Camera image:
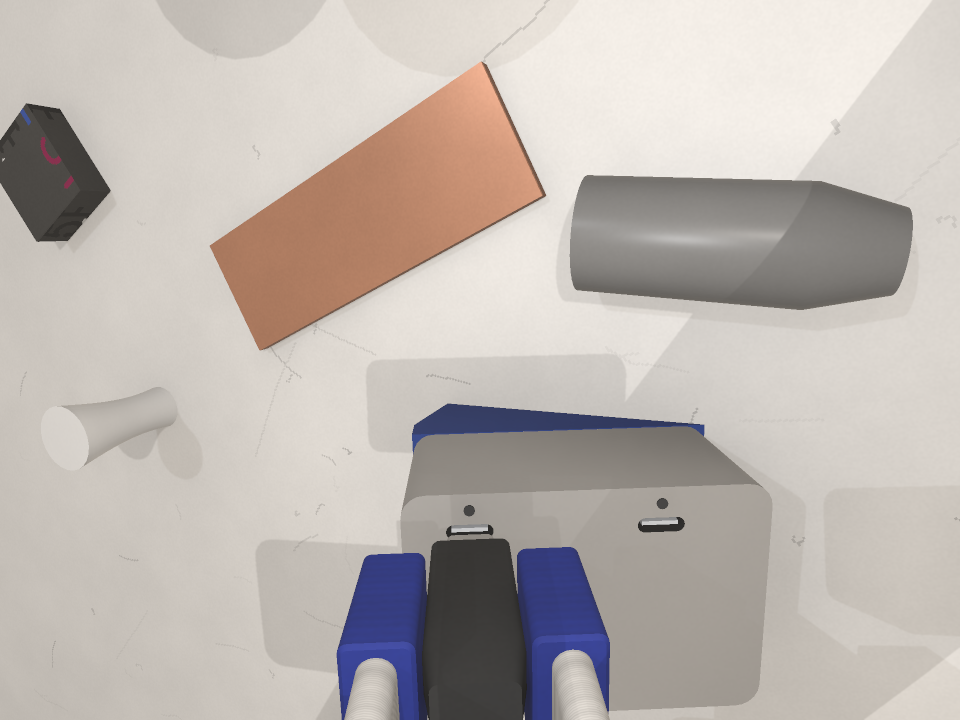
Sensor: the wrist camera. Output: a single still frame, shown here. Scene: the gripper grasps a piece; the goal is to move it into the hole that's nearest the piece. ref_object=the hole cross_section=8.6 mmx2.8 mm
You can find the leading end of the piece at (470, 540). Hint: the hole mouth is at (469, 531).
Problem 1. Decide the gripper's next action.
It's lined up and straight, so push it straight in.
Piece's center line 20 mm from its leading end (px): (472, 606)
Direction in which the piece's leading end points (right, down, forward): [-0.03, -0.20, 0.98]

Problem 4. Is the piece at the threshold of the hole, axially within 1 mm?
No
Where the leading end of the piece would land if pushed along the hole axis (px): (470, 531)
